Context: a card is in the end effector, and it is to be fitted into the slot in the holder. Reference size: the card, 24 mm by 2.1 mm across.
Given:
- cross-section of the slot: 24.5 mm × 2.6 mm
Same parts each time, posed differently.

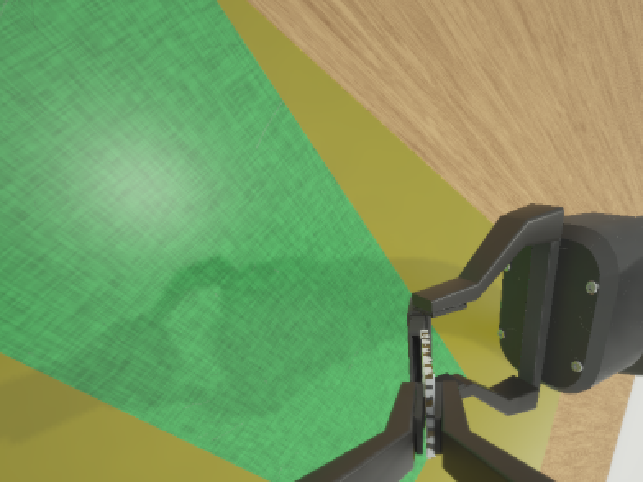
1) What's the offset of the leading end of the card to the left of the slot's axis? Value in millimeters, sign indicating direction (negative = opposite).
-2.3

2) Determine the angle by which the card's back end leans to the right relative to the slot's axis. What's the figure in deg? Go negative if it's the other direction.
4

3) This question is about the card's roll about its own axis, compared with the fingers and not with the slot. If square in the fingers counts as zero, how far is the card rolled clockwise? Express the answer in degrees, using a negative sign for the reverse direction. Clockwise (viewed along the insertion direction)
0

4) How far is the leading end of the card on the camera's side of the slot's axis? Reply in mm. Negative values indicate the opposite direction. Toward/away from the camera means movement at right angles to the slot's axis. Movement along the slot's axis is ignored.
3.1

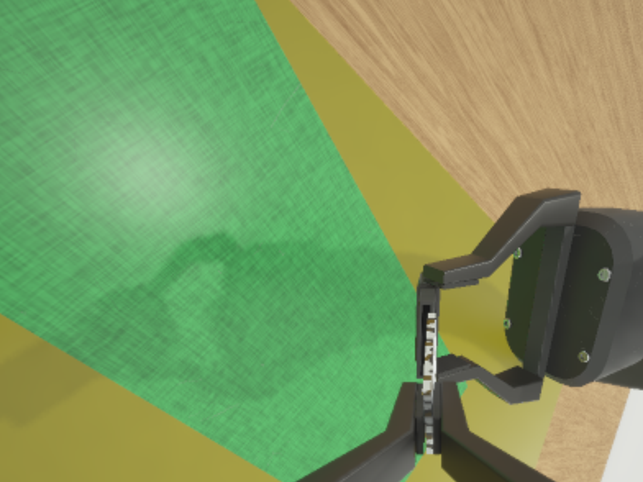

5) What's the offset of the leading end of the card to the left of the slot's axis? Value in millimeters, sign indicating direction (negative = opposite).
-2.5

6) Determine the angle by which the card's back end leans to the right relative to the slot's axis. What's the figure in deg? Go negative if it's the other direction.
2

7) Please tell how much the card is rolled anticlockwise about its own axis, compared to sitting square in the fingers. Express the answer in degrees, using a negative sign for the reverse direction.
0

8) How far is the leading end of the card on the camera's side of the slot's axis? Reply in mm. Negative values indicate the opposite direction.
0.8
